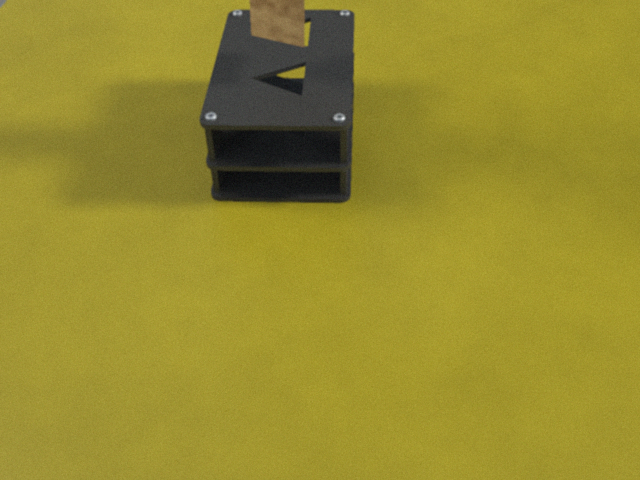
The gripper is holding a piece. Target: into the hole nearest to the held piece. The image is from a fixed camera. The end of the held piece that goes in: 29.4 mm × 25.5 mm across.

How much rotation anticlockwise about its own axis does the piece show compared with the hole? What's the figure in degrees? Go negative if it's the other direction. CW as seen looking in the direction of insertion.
5
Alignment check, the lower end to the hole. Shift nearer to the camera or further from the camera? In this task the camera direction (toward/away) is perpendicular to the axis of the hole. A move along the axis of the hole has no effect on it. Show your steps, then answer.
Lower end at [286, 34], hole at [286, 78]
Gap along the axis ≈ 19.5 mm
Pushed straight in, it lands at [288, 69]
Its miss has a component of 8.7 px further from the camera
Scale that way ≈ 1.08 px/mm
Offset = 8.7 / 1.08 = 8.1 mm
So: nearer
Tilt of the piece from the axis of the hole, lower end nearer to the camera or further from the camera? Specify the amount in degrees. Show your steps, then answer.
If it were straight, the piece would be seen about 61° from end-on
It's seen about 66° from end-on
Its top leans 66 - 61 = 5° further from the camera, so its lower end points nearer to the camera
So: nearer, 5 deg
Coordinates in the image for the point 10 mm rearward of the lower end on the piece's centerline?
[285, 14]
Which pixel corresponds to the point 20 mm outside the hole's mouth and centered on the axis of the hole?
[283, 42]
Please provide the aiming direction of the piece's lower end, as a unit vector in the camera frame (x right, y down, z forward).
[0.00, 0.79, 0.62]
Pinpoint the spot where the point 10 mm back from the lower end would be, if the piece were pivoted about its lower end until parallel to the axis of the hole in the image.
[285, 15]
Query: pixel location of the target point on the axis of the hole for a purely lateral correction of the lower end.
[283, 43]
